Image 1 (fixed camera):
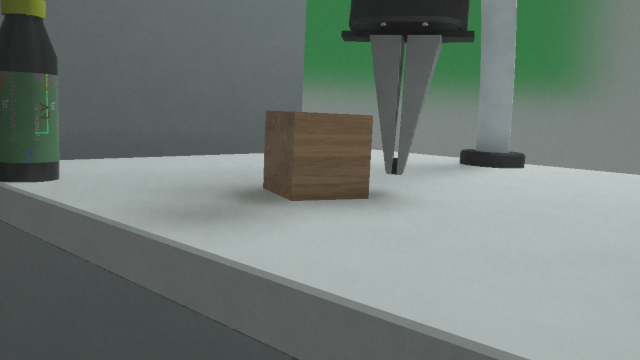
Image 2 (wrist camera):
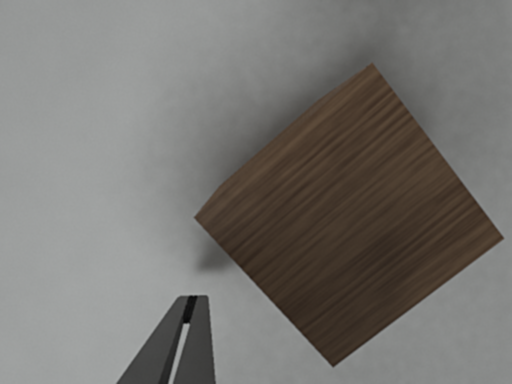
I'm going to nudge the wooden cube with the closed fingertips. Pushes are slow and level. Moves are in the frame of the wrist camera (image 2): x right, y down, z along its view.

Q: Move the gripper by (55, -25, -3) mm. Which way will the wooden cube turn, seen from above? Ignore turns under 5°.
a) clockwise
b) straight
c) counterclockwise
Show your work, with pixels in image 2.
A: The push goes from (193, 298) to (312, 246).
In image 2, it goes mostly right.
The center of mass is at (324, 205). Projected to the push's height, it's at (314, 197).
The push's line passes below the center of mass.
Pushing right, below the center of mass, turns it counterclockwise.
Answer: c
